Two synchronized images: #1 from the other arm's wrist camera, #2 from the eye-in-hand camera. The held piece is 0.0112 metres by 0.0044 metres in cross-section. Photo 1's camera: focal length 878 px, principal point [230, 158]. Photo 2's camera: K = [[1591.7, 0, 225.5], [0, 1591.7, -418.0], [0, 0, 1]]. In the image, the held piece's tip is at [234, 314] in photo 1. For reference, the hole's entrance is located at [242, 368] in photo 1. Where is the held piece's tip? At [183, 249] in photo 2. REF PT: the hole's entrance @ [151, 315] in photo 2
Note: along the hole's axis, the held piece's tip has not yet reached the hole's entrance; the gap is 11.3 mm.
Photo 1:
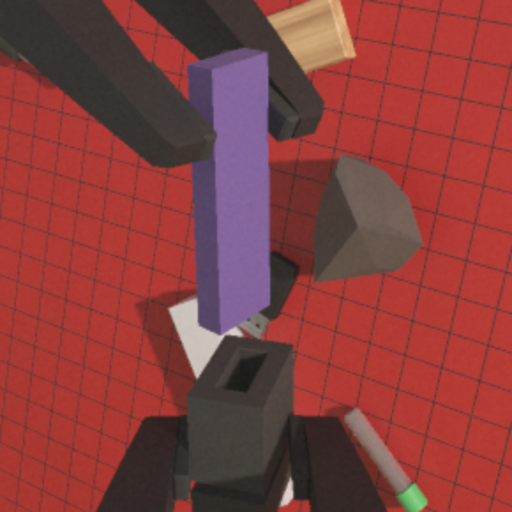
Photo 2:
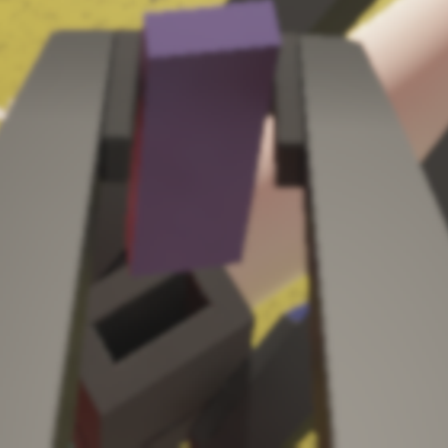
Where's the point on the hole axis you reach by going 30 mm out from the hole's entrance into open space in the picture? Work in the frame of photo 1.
[239, 189]

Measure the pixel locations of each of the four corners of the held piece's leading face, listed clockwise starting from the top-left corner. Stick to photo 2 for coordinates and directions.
[125, 235], [234, 222], [241, 263], [130, 277]

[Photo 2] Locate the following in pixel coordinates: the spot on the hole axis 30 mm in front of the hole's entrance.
[158, 177]

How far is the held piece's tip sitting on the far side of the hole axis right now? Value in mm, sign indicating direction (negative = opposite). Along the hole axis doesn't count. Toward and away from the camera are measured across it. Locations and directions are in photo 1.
-3.3

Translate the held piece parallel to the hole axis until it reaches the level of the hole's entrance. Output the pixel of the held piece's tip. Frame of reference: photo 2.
[179, 297]

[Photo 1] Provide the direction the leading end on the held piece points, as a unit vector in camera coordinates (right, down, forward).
[0.02, 0.93, 0.36]

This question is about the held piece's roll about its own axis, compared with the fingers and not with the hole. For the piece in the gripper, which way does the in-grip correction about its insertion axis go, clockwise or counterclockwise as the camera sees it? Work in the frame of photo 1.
clockwise

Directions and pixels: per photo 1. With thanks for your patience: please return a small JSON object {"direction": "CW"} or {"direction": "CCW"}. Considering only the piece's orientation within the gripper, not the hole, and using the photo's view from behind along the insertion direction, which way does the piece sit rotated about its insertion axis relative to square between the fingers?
{"direction": "CCW"}

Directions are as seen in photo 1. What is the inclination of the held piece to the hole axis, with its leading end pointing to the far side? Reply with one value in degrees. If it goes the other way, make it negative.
2

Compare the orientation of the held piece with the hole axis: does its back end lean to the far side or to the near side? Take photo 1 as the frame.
near side

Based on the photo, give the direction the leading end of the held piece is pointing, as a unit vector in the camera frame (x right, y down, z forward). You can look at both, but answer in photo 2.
[-0.08, 0.75, 0.65]

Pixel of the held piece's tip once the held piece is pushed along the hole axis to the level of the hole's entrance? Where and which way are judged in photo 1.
[236, 380]

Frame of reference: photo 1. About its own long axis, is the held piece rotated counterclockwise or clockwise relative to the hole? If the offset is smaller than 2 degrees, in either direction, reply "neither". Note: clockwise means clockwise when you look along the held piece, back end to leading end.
clockwise

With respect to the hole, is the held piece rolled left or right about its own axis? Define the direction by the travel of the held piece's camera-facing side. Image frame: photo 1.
left

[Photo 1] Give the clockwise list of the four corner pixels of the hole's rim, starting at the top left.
[239, 347], [267, 352], [246, 391], [216, 386]

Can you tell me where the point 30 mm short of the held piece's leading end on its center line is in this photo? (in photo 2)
[204, 87]

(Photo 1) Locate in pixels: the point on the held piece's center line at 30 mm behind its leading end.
[230, 123]

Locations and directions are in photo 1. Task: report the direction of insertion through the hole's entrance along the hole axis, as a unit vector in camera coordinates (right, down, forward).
[0.02, 0.95, 0.32]

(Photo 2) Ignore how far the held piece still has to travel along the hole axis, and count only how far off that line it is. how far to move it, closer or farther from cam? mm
closer, 2.0 mm

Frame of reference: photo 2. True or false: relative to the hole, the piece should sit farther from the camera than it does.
False

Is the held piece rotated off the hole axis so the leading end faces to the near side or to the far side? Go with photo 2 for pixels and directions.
near side

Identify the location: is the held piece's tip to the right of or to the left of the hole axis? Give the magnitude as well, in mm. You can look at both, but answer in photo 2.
right, 2.8 mm
